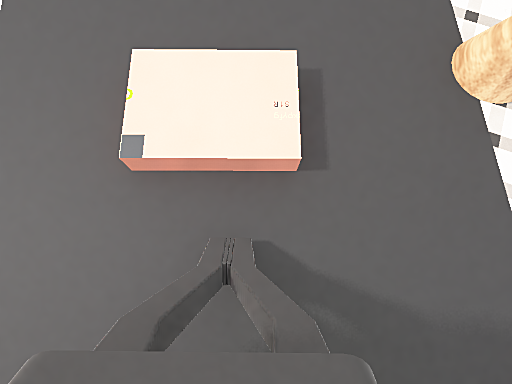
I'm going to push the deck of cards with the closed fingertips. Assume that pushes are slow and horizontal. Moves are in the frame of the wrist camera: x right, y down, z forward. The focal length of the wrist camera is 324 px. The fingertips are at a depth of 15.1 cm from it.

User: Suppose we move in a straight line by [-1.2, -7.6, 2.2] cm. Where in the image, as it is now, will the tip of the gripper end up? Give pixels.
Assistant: [211, 98]

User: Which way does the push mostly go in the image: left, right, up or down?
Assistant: up

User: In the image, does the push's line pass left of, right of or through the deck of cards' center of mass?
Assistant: Through it

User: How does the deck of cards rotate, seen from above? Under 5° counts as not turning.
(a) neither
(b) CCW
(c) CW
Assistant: a

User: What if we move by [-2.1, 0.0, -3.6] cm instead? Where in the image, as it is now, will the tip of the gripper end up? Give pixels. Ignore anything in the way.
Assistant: [162, 264]

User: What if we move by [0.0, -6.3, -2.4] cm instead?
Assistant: [225, 96]
